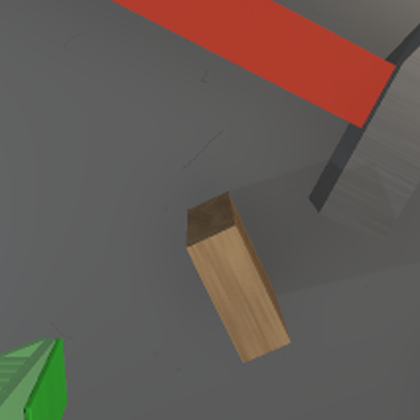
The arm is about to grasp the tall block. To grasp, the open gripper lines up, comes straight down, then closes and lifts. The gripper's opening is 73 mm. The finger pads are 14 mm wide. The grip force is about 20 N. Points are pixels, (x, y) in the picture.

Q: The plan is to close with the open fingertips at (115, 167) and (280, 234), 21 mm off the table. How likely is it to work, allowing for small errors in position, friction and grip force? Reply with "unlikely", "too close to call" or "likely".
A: unlikely
